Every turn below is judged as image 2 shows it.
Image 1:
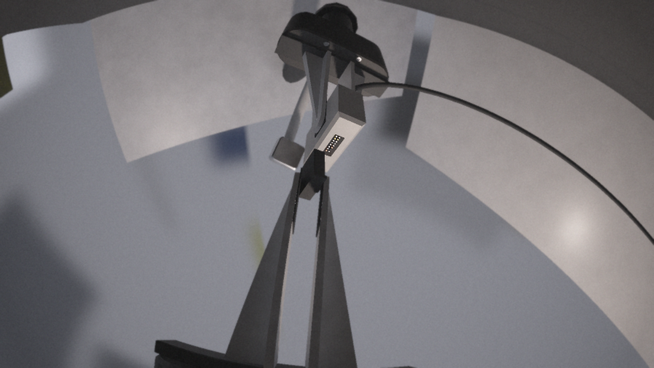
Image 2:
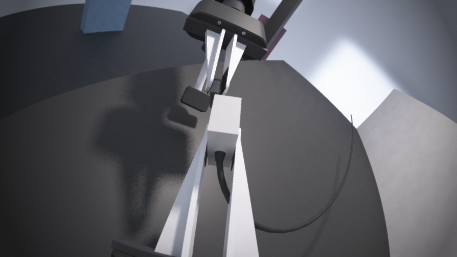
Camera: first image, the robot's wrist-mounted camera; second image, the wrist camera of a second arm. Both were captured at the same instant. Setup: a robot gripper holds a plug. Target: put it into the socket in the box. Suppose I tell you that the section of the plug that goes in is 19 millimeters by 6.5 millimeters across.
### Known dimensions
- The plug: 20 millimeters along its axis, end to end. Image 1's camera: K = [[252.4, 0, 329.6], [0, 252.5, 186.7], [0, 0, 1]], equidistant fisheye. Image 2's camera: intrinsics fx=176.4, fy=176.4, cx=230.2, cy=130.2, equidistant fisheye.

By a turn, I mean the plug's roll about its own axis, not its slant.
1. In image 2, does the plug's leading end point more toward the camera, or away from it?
Toward
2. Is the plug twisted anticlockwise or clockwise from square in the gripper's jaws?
Anticlockwise
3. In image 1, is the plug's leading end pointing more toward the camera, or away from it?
Away
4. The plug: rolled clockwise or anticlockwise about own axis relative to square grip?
Anticlockwise
